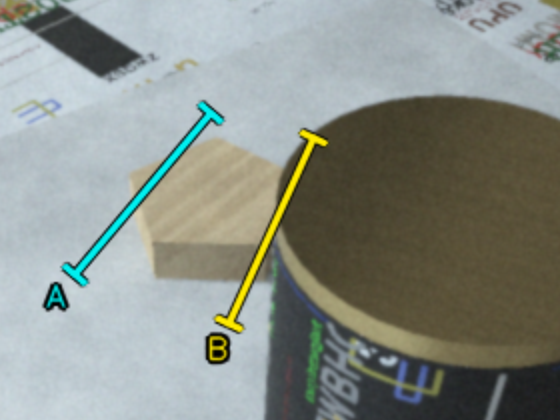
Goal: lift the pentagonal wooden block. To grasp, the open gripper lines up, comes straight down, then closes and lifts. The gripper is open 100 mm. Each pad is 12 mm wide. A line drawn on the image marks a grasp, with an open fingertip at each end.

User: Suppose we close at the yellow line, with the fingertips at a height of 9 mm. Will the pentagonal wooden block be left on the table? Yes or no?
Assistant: No
